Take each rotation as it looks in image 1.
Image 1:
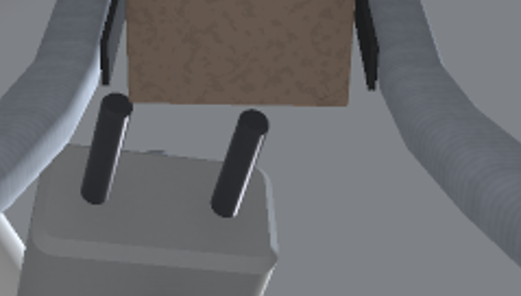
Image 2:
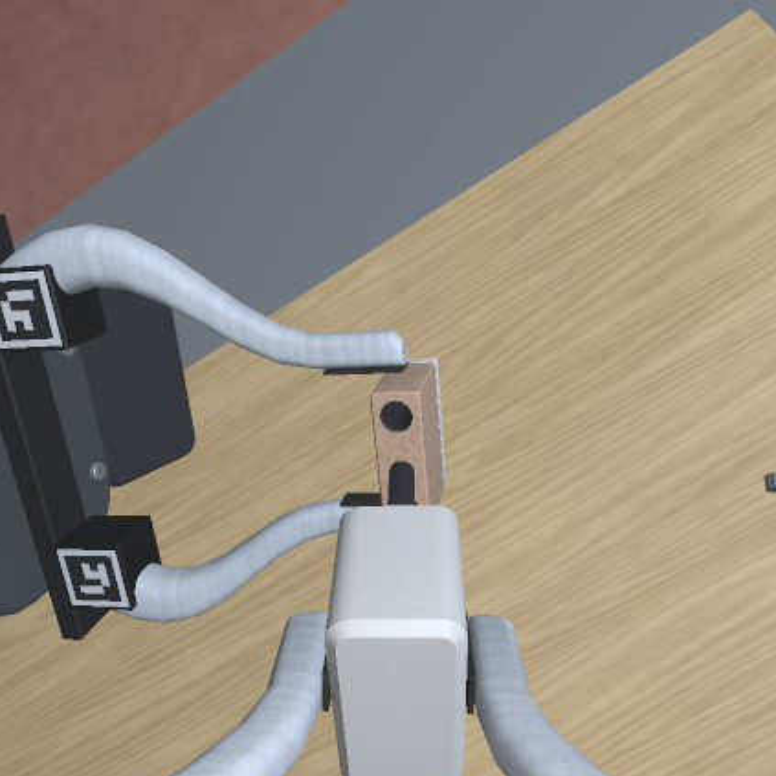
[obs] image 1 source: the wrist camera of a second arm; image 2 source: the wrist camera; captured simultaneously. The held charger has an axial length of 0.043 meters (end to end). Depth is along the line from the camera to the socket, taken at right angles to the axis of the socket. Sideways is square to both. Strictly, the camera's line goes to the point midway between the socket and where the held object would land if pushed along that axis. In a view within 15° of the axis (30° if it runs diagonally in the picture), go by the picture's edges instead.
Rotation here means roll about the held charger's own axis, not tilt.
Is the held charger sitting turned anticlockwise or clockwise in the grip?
Clockwise
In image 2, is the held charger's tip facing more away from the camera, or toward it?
Away
